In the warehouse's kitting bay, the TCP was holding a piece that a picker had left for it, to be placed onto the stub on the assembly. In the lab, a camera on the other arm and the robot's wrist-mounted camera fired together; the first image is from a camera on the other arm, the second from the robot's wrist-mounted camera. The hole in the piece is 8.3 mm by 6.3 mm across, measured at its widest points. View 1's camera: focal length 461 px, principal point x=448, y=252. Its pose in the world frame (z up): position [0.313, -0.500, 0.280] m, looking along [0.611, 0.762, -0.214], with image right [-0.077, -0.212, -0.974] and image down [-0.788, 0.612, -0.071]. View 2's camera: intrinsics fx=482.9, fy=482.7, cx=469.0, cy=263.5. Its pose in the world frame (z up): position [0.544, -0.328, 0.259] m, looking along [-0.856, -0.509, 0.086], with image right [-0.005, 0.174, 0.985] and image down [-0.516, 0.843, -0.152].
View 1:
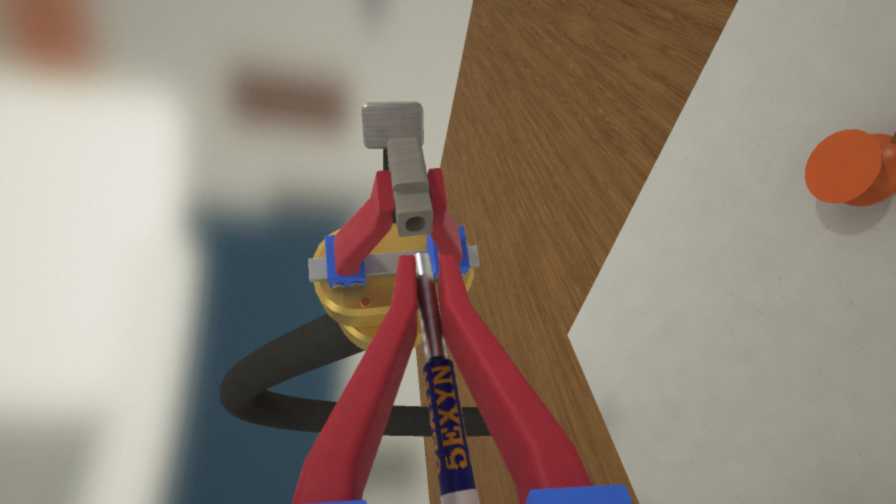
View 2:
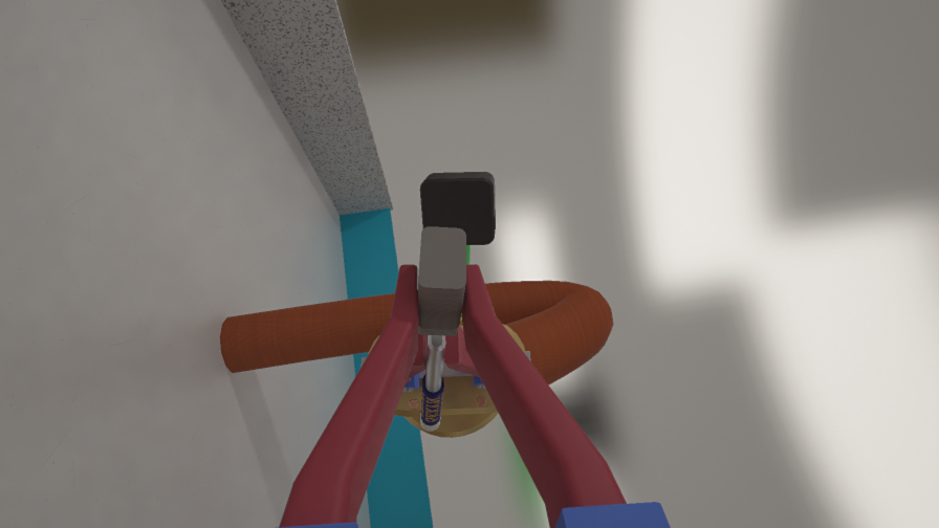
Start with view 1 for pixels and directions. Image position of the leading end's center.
x=415, y=224

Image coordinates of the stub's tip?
x=420, y=256

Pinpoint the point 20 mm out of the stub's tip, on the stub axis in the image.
x=411, y=206

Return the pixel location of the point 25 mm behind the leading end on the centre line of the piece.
x=405, y=166

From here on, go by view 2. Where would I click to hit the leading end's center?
x=438, y=316

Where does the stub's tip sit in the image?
x=436, y=339

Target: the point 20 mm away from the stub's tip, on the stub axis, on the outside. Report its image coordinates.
x=439, y=305

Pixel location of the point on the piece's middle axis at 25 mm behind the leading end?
x=442, y=266

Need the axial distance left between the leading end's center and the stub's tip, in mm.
11 mm

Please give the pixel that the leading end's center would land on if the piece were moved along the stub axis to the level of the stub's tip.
x=436, y=334

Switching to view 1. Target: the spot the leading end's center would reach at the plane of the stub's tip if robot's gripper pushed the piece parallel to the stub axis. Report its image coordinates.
x=420, y=253

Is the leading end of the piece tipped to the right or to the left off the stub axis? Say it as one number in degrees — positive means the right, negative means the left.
0.0

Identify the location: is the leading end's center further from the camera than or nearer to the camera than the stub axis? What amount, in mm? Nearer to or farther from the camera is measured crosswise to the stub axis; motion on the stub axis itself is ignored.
nearer, 2 mm

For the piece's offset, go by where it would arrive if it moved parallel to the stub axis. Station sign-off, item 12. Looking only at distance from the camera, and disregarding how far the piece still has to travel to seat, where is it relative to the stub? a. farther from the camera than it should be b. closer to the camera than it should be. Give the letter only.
b

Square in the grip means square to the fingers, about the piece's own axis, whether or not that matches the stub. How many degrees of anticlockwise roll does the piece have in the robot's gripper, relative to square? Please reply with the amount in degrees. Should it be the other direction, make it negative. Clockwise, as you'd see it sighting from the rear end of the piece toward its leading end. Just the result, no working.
-4.1

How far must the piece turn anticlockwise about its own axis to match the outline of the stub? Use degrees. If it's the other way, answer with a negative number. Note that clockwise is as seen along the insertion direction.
4.1
